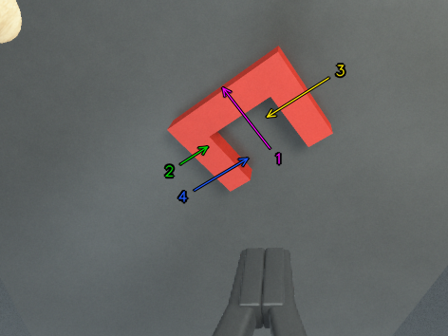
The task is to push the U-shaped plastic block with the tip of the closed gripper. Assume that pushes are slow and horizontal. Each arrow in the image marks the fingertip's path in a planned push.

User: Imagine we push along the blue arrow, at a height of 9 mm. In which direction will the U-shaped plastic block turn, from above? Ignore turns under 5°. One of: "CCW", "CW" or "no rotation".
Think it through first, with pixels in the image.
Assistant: The push goes from [194, 190] to [247, 158].
In the image, it goes mostly right.
The center of mass is at [245, 119].
The push's line passes below the center of mass.
Pushing right, below the center of mass, turns it counterclockwise.
Answer: CCW
